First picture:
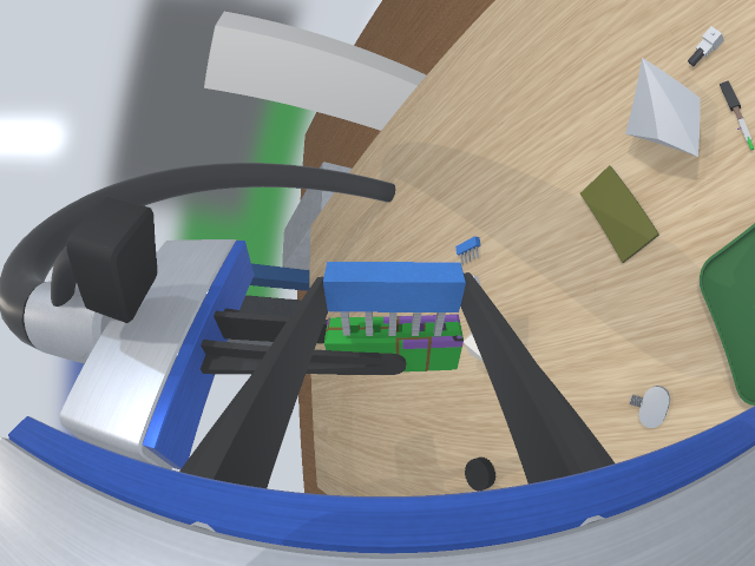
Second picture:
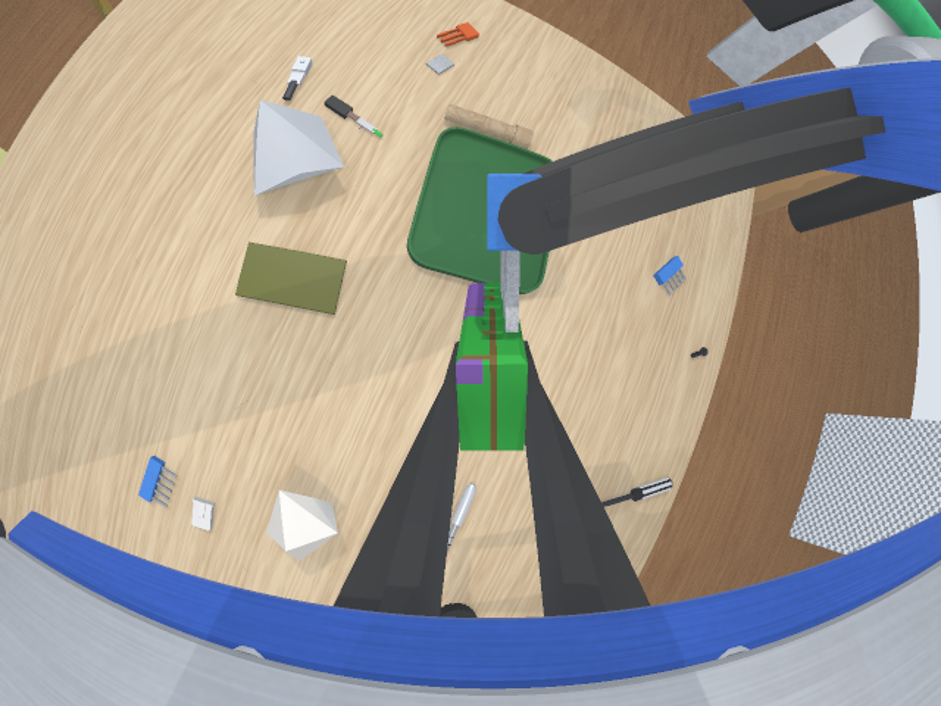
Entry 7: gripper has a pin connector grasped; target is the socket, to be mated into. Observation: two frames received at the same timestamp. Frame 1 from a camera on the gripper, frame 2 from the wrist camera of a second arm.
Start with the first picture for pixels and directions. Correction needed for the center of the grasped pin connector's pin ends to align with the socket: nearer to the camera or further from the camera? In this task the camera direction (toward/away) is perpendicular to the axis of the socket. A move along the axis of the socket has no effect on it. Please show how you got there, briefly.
The first picture: leading end at [392, 333], socket at [397, 327]
The second picture: leading end at [508, 306], socket at [492, 308]
Let g be the gap along the axis, d the offset away from the first picture's camera, and s the offset to the right in the first picture
s ≈ -1.9 mm
In the first picture it looks -2.1 mm out along the axis: 0.65 g + 0.76 d + 0.01 s = -2.1
In the second picture it looks 0.4 mm out along the axis: 0.95 g + 0.33 s = 0.4
Solving: g = 1.1 mm, d = -3.7 mm
Answer: further

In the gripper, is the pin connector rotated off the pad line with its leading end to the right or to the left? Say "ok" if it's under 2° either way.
left

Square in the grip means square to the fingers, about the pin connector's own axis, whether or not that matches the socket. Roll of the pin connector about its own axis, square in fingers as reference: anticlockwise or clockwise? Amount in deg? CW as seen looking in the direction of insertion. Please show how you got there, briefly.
Across its leading end, its midline runs from [343, 332] to [440, 333]
Square in the fingers, that would run from [343, 332] to [440, 333]
So it's rolled about 0°
Answer: 0°

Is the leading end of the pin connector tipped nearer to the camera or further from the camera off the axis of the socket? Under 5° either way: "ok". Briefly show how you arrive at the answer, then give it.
If it were straight, the pin connector would be seen about 39° from end-on
It's seen about 39° from end-on
Its back end leans 39 - 39 = 0°
Answer: ok

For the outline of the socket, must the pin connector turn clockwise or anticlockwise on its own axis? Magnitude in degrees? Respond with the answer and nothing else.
0°

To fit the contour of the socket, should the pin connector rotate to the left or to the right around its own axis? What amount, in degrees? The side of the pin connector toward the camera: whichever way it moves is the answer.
0°

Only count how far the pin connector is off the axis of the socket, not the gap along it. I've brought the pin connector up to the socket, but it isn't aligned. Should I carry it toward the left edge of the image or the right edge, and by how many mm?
The right edge, 1.9 mm

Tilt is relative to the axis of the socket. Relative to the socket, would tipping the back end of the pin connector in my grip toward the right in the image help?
No

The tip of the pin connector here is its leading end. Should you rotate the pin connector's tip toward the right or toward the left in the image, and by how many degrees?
Toward the right, 3°

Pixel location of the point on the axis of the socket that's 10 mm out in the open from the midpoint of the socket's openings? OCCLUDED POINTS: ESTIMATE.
[397, 308]

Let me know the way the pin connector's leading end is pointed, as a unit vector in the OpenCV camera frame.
[0.01, 0.74, 0.68]

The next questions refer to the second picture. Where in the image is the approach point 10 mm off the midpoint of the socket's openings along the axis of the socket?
[491, 266]

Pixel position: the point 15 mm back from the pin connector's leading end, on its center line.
[508, 241]

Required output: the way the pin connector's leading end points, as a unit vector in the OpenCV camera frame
[0.02, 0.92, 0.38]

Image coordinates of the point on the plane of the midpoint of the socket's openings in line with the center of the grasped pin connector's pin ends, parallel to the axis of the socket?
[508, 311]

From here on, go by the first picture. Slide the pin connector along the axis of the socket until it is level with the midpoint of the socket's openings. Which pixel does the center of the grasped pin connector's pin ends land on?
[392, 335]

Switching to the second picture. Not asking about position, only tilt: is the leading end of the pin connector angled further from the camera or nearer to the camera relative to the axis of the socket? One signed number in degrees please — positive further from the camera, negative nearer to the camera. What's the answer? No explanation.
-3

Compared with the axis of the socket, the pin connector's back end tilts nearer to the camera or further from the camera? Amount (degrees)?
3° further
